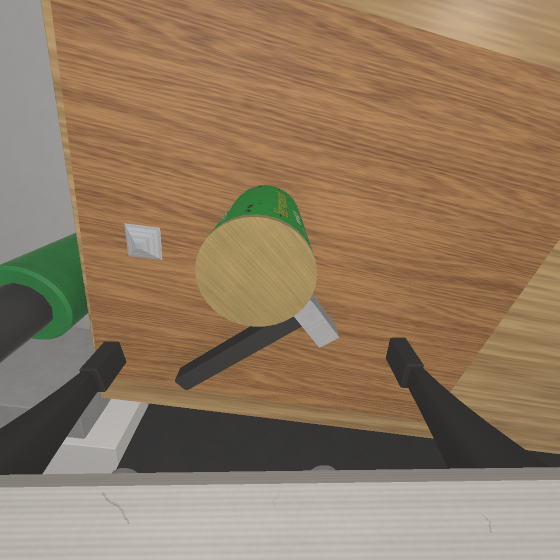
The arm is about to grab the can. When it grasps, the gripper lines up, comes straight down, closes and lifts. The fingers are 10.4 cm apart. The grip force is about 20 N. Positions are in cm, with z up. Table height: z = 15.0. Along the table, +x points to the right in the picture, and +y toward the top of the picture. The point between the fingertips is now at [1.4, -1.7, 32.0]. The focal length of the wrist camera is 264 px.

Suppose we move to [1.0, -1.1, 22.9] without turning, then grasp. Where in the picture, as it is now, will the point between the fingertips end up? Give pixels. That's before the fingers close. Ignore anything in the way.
[259, 252]

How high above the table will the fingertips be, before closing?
7.9 cm

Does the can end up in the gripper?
Yes.

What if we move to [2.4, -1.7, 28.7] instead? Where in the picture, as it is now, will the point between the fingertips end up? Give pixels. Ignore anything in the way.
[280, 305]

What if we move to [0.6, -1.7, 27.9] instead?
[246, 296]

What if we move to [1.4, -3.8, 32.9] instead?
[256, 406]

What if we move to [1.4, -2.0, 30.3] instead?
[258, 328]

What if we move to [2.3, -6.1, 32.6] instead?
[278, 432]

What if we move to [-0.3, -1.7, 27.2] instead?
[232, 290]

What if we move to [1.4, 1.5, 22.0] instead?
[264, 213]

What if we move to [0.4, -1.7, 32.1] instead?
[229, 351]
